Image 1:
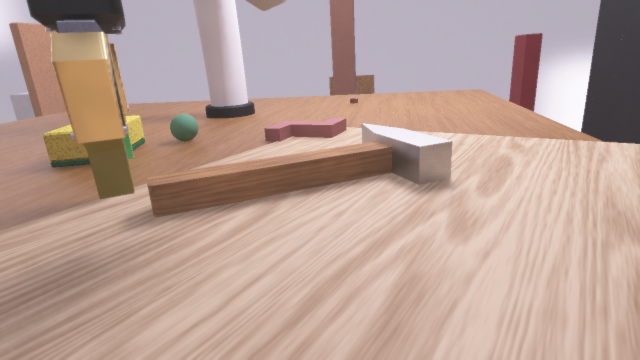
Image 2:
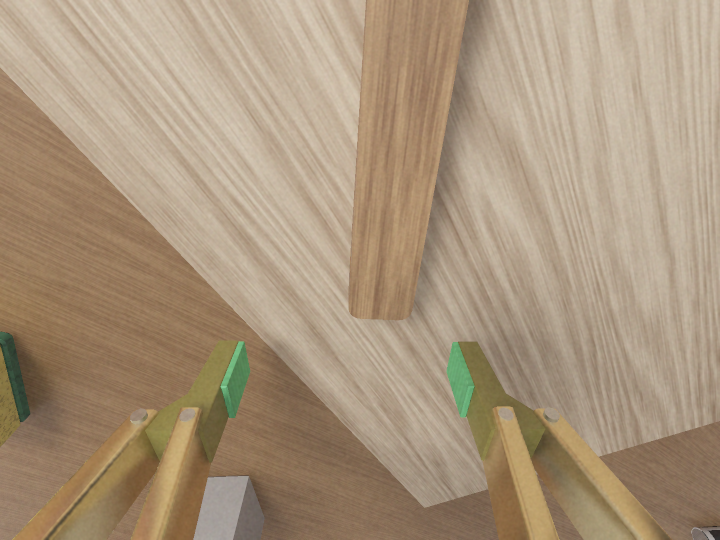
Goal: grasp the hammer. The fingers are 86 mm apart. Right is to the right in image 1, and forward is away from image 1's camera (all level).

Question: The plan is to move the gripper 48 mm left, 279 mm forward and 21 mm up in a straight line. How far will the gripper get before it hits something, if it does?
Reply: All the way
